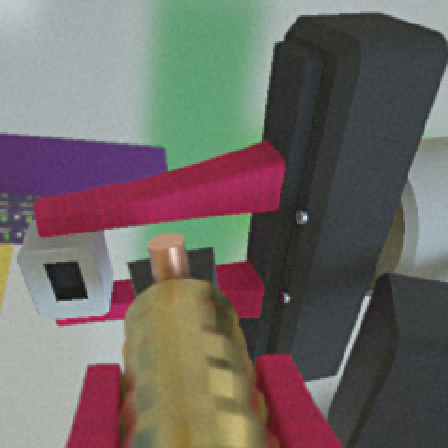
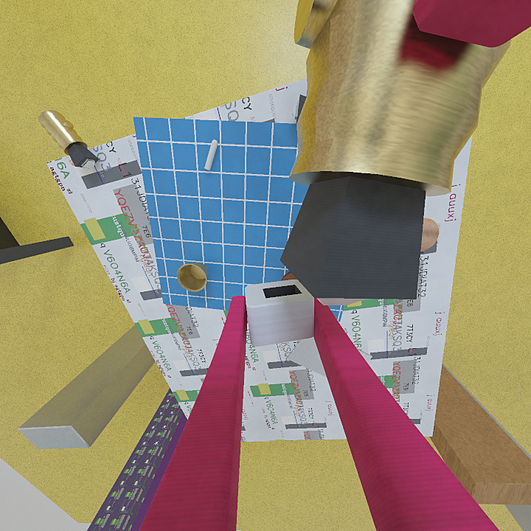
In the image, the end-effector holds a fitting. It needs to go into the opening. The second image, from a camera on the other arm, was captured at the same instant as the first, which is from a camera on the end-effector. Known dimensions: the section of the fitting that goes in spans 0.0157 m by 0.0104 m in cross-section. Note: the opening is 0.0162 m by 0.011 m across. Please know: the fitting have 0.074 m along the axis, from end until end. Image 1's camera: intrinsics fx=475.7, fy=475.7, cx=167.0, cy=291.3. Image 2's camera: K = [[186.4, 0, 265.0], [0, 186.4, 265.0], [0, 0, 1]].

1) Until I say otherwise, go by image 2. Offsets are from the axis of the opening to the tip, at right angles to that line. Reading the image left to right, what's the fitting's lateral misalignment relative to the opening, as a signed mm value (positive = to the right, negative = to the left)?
+16.2 mm

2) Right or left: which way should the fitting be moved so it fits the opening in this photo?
left

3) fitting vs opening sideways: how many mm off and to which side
16.2 mm, right

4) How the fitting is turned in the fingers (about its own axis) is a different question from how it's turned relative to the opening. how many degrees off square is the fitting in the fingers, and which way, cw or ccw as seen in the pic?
9° ccw

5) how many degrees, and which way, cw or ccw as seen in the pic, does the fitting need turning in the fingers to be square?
9° cw

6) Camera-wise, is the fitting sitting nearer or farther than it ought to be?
nearer

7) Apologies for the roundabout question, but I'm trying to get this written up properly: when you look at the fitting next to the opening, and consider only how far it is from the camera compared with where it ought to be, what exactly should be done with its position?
Move it farther from the camera

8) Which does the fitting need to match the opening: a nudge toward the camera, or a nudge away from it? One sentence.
It needs a nudge away from the camera.

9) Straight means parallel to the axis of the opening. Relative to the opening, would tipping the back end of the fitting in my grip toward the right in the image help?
No

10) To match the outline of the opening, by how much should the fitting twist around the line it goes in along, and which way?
Clockwise, 4°.
